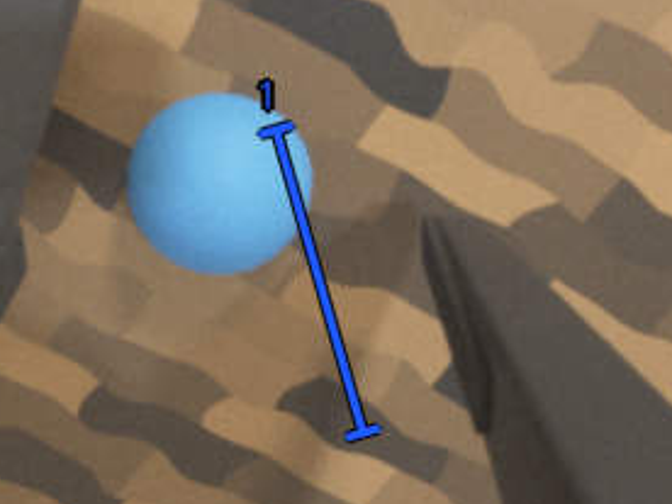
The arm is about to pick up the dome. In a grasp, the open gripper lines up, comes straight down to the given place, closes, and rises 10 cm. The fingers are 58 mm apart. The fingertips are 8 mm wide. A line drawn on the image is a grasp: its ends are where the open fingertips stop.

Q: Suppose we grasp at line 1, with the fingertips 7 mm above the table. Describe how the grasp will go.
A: A finger hits the dome on the way in.
